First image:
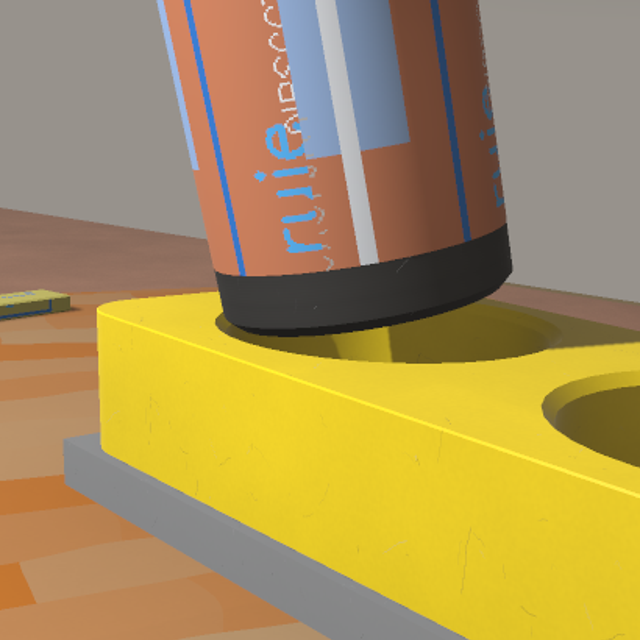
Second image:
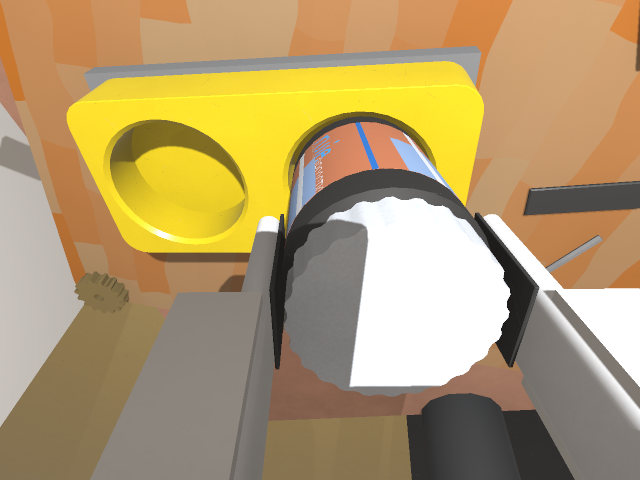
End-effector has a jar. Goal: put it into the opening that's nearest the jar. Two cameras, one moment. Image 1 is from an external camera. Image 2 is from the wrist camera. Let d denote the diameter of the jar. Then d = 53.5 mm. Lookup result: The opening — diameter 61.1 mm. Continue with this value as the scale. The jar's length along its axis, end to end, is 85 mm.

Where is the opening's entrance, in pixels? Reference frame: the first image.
(390, 324)
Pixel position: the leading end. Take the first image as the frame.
(370, 299)
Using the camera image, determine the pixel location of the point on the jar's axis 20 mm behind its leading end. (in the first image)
(351, 190)
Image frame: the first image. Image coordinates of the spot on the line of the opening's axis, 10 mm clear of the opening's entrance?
(392, 271)
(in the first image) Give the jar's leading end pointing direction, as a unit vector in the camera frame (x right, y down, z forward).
[0.15, 0.94, 0.31]
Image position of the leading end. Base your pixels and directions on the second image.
(358, 182)
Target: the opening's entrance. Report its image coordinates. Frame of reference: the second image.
(358, 186)
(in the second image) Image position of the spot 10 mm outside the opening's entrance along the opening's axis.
(358, 199)
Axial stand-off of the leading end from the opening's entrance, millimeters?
5 mm
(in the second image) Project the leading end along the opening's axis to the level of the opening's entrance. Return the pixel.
(358, 175)
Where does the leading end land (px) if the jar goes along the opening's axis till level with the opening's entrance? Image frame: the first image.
(369, 326)
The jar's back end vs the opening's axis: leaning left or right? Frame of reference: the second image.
right
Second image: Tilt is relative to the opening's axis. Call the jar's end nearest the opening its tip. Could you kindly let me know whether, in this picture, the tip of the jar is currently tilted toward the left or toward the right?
The tip is tilted toward the left.
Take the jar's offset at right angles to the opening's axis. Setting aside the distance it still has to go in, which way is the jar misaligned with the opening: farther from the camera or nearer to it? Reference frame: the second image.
Nearer
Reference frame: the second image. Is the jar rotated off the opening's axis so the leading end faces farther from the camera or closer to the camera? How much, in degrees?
10° farther
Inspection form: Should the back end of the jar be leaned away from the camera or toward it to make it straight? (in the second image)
The back end should be leaned 10° away from the camera.
